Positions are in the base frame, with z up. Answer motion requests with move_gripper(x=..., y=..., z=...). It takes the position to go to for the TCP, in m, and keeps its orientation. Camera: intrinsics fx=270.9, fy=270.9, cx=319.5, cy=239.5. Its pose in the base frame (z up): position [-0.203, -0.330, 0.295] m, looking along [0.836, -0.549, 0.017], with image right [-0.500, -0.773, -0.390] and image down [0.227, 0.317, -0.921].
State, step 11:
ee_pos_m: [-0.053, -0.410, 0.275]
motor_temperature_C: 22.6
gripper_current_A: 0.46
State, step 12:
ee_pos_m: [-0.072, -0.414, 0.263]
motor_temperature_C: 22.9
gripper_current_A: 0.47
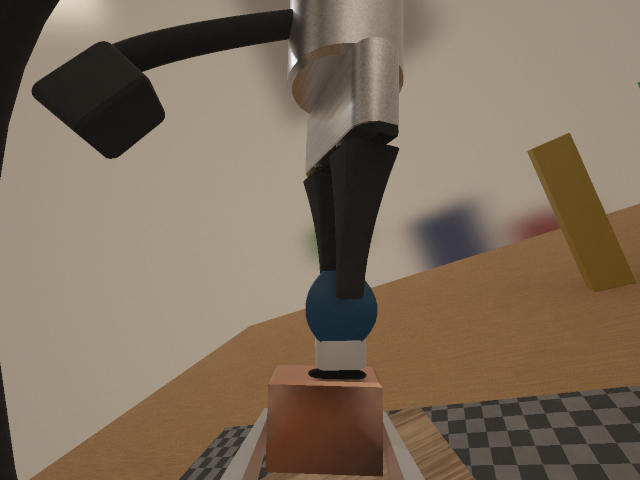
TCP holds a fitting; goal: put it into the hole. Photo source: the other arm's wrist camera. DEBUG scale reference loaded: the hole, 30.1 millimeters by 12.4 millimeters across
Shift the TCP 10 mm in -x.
move_gripper(x=-0.082, y=-0.414, z=0.263)
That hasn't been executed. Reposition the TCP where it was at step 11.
move_gripper(x=-0.053, y=-0.410, z=0.275)
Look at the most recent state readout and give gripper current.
0.47 A
